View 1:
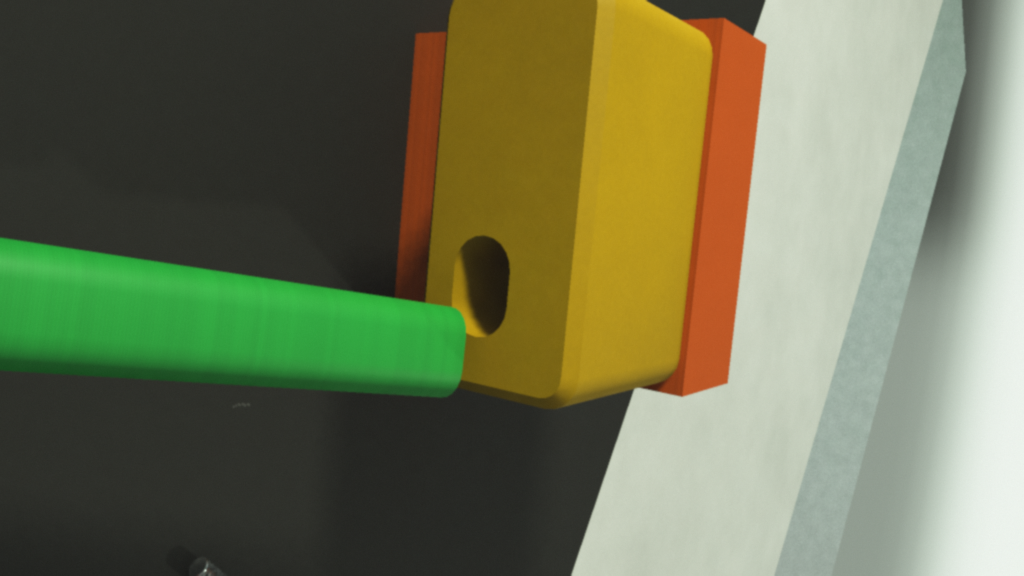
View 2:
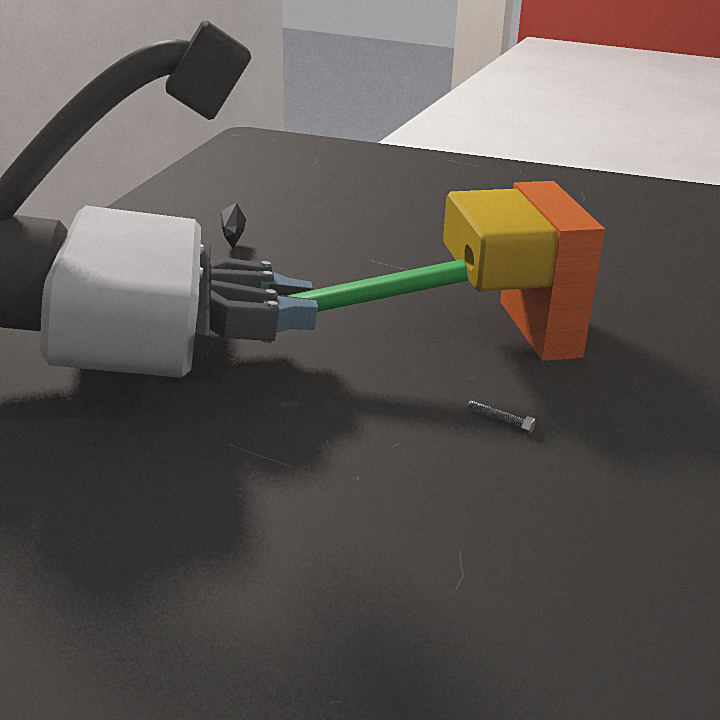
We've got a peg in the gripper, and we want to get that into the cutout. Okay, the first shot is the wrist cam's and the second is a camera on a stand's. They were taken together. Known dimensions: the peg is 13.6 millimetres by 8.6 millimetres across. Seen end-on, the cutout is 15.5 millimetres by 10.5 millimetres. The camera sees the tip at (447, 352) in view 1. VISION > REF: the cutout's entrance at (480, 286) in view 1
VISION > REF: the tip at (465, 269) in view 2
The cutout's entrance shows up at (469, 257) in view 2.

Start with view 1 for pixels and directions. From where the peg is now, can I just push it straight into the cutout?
No. Tilt the peg's tail end 10° toward the bottom of the picture and 11° to the near side, pivoting on its tip. Roll it 6° clockwise, as seen from its tail end. Shift the peg 9.5 mm toward the top of the picture and 3.8 mm to the near side. Then slide it straight in.
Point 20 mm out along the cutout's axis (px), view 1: (390, 289)
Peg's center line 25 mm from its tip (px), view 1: (299, 336)
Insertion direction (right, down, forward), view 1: [0.57, -0.02, 0.82]
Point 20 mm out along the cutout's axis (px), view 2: (428, 259)
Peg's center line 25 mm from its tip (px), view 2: (413, 280)
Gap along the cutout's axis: 4.4 mm
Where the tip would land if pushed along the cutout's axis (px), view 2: (474, 269)
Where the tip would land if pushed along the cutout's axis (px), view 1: (465, 349)
